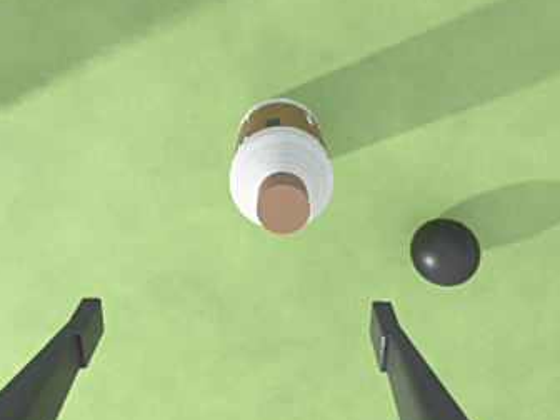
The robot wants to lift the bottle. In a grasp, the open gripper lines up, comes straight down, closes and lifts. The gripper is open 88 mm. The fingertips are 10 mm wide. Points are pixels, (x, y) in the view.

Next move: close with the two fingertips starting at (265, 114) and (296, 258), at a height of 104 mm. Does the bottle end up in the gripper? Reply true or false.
true
